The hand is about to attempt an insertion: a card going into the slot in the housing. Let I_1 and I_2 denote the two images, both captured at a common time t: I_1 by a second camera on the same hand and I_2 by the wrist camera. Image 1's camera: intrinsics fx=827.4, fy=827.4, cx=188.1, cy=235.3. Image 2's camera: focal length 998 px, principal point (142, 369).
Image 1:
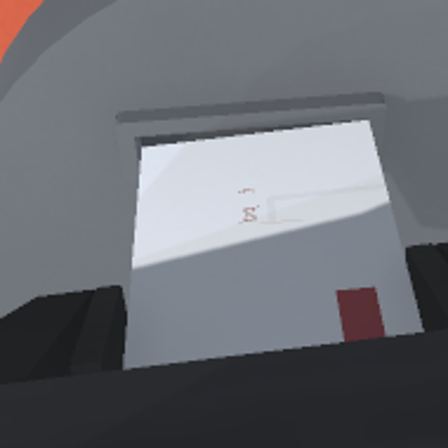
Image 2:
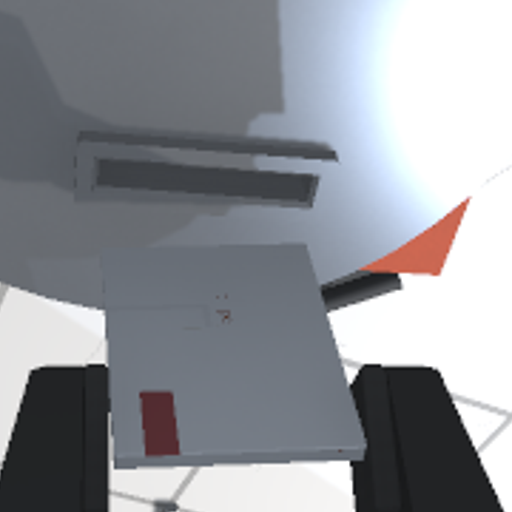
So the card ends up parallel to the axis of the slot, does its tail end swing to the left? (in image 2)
Yes

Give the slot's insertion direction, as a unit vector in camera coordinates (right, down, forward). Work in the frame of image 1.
[-0.03, -0.68, 0.73]

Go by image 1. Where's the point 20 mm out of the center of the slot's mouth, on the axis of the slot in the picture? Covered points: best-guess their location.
(268, 266)

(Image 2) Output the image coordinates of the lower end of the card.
(203, 251)

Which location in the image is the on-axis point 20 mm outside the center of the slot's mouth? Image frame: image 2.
(219, 290)

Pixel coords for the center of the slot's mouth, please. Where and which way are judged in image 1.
(251, 144)

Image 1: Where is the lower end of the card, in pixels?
(254, 140)

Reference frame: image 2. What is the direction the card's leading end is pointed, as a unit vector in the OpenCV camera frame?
[-0.07, -0.70, 0.72]

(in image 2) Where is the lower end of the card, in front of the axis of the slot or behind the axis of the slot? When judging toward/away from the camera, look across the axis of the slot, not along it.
Behind

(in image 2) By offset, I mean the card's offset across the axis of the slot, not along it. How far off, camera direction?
5.1 mm too far from the camera.

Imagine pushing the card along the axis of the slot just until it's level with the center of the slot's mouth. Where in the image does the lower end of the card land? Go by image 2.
(199, 220)

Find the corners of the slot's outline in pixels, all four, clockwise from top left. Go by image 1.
(140, 140), (362, 123), (359, 148), (143, 165)

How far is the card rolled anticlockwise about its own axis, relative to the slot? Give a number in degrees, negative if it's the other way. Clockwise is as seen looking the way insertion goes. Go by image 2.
4.9

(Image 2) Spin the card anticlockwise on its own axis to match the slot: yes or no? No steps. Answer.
No

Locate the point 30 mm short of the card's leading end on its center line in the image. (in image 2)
(237, 443)

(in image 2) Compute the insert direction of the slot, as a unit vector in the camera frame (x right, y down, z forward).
[-0.02, -0.69, 0.72]

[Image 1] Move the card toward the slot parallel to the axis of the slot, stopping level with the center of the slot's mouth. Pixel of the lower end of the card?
(249, 107)

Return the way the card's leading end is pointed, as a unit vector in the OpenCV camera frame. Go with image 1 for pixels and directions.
[0.01, -0.68, 0.73]

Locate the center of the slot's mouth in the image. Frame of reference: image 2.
(205, 183)

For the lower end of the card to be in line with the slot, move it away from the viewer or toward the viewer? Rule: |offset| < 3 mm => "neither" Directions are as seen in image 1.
Away

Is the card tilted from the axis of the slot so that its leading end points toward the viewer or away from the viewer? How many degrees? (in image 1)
Away, 0.6°
